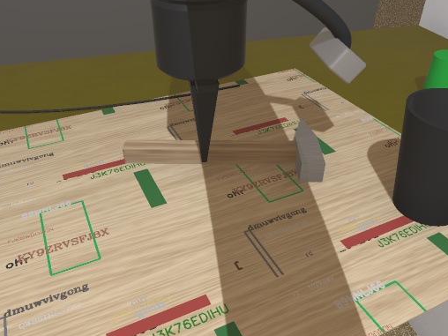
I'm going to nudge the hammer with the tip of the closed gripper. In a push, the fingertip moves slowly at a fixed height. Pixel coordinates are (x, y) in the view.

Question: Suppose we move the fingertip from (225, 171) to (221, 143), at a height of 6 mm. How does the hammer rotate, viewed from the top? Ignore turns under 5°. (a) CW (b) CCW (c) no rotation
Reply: a
